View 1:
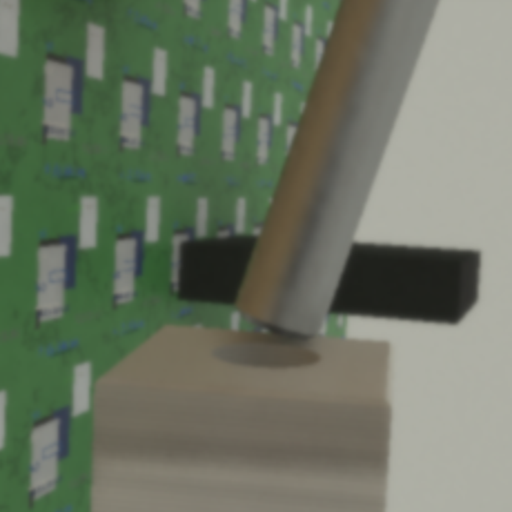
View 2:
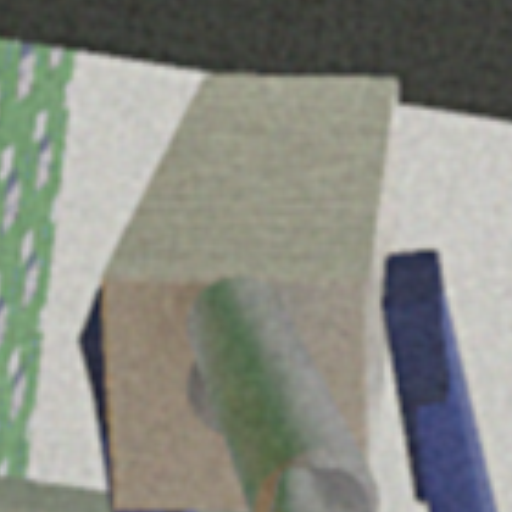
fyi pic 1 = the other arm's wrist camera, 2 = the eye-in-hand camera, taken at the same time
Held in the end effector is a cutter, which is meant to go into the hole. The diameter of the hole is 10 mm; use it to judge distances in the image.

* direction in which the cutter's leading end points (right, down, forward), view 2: [-0.29, -0.24, 0.93]
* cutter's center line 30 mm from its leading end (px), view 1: (379,29)
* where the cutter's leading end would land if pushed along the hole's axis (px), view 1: (273,338)
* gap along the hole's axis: 1 mm
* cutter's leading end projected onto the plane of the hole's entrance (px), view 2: (236,313)
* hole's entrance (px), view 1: (266,354)
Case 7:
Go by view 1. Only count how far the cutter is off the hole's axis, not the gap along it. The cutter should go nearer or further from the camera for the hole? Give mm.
Nearer, 7 mm.
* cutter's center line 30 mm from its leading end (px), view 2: (300,469)
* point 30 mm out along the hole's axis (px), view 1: (282,15)
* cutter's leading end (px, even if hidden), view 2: (235,319)
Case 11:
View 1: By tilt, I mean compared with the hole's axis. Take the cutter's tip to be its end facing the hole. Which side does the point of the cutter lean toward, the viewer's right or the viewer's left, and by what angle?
The viewer's left, 17°
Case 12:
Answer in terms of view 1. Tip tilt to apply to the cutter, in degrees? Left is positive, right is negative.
-17°
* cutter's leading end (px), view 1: (274,327)
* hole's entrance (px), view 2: (241,389)
